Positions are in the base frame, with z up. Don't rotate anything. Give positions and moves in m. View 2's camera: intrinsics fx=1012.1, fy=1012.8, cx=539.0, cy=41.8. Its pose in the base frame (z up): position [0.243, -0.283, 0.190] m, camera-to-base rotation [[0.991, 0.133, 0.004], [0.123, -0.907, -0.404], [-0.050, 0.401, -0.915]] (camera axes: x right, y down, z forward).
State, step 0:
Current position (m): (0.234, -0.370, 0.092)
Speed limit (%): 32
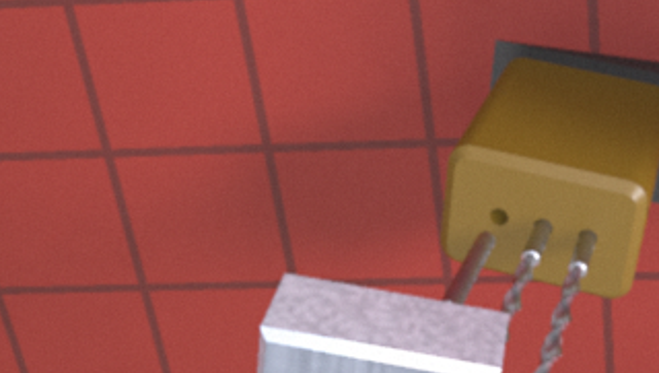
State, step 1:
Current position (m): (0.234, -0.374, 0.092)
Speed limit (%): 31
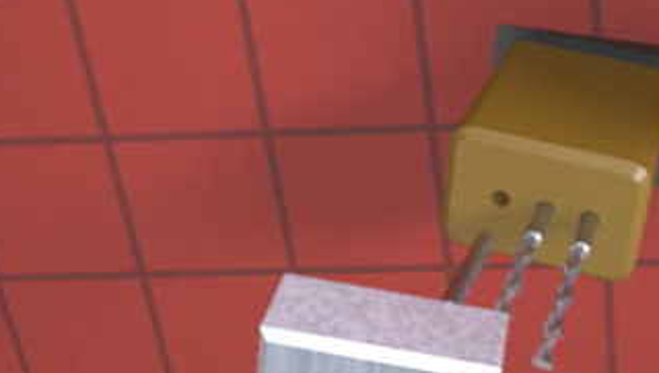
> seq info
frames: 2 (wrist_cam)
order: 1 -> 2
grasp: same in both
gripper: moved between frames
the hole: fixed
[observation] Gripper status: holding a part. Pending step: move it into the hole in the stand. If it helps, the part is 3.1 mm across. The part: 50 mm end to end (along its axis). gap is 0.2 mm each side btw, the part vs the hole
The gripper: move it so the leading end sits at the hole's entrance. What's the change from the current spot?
(0.001, 0.000, -0.012)
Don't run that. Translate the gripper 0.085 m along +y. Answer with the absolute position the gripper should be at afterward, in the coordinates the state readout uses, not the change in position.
(0.234, -0.289, 0.092)
